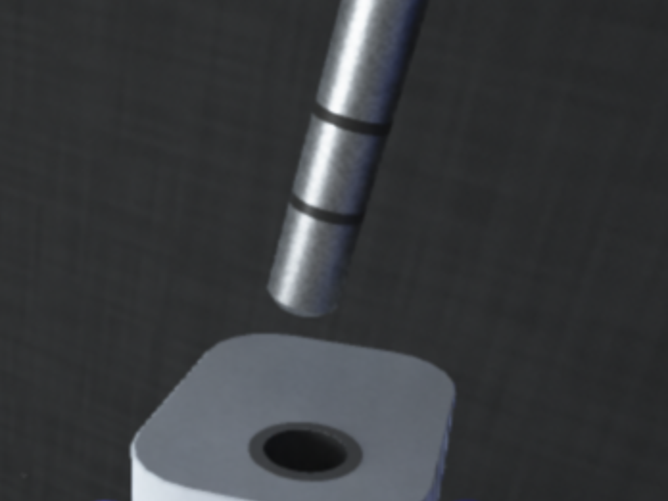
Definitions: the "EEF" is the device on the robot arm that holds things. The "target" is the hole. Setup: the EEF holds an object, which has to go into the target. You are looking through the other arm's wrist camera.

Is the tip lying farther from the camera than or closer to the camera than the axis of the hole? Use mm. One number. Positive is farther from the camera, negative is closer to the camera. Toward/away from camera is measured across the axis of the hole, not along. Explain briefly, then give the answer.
Tip at (300, 304), hole at (305, 450)
Gap along the axis ≈ 8.8 mm
Pushed straight in, it lands at (294, 392)
Its miss has a component of 56.4 px farther from the camera
Scale that way ≈ 5.5 px/mm
Offset = 56.4 / 5.5 = 10.3 mm
Final answer: 10.3

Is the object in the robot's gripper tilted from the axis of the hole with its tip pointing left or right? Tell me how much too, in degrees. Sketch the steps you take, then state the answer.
Tip at (300, 304)
20 mm back along its center line: (363, 77)
If it were straight, that would be at (317, 67)
The difference has a component of 47.1 px right
At about 12.82 px/mm, that's 47.1 / 12.82 = 3.7 mm
Its rear end leans asin(3.7 / 20) = 11° that way, so its tip points left
Final answer: Left, 11°
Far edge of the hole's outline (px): (306, 429)
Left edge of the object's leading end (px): (276, 298)
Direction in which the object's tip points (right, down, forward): [-0.23, 0.84, 0.50]
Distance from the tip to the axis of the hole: 10.3 mm
